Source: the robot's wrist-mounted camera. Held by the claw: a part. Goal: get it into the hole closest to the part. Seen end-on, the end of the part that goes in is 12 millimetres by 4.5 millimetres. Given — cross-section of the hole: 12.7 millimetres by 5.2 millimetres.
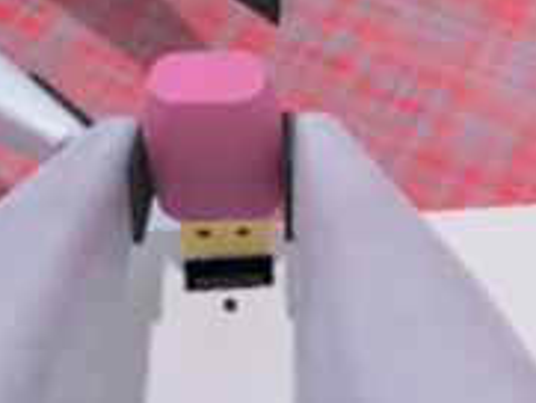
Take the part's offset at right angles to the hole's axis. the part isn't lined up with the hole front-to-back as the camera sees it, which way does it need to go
forward, toward the camera
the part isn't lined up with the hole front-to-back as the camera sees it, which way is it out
back, away from the camera
